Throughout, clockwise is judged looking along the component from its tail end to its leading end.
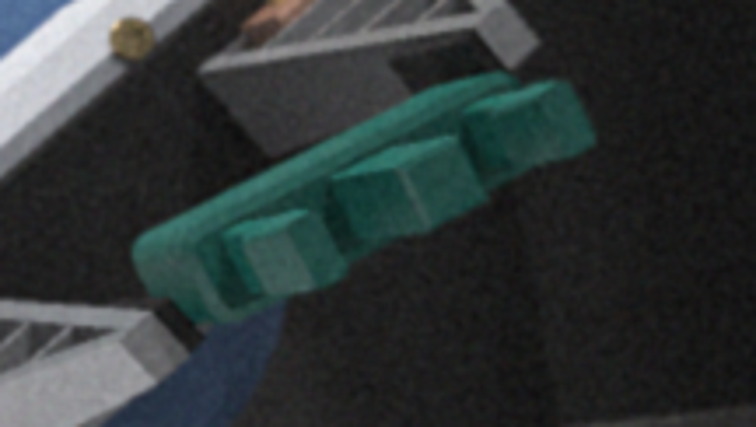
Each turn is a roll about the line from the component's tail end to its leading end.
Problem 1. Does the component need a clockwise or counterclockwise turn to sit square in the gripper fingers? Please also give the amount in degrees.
14° clockwise
